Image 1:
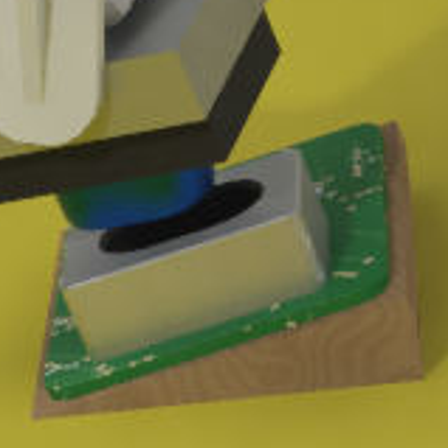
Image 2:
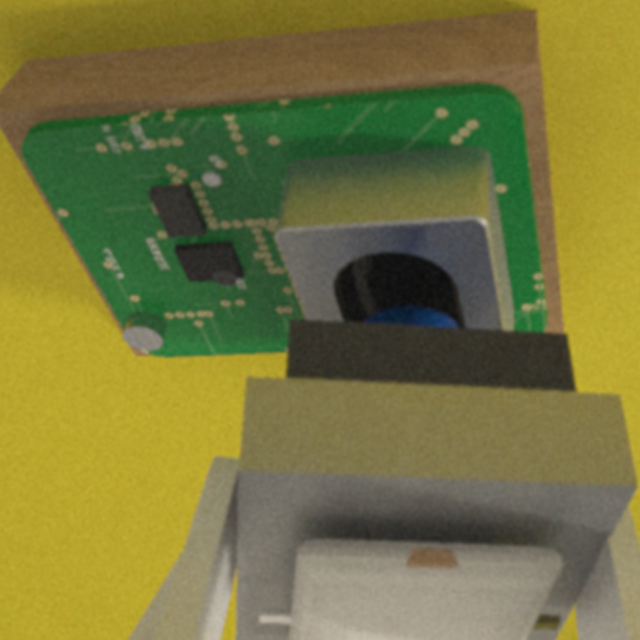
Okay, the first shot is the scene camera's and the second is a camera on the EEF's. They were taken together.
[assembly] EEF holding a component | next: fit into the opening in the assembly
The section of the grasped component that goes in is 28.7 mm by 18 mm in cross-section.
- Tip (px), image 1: (142, 199)
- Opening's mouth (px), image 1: (181, 216)
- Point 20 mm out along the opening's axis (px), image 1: (141, 118)
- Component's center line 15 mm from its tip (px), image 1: (111, 128)
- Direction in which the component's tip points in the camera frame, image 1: [0.25, 0.83, 0.49]
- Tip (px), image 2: (403, 358)
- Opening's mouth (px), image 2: (401, 312)
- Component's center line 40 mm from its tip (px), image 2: (412, 587)
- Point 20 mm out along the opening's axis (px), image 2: (392, 416)
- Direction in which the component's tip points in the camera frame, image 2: [-0.02, -0.74, 0.67]
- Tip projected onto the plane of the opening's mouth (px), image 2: (406, 332)
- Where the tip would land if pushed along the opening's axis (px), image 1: (153, 225)
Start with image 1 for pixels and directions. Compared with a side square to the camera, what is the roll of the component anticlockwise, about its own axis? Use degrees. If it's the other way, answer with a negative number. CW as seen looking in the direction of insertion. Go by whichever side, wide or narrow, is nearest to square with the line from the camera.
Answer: -27
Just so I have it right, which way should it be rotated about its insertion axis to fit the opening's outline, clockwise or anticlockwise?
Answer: Anticlockwise
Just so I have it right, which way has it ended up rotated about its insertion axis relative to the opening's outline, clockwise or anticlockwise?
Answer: Clockwise
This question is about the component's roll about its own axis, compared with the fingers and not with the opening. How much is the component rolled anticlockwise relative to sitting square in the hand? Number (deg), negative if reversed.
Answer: -2
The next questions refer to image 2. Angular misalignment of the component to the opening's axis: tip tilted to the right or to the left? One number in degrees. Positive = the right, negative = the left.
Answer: -5
